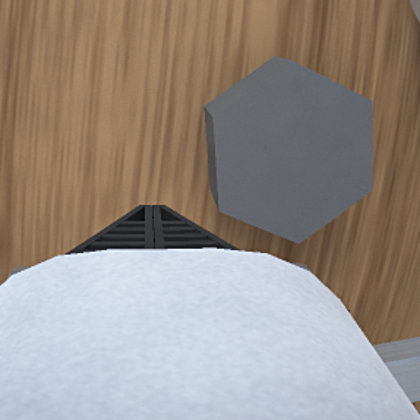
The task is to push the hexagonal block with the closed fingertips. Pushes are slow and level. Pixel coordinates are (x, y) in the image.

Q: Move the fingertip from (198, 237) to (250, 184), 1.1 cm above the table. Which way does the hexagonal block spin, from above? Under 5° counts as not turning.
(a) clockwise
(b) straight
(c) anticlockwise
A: b
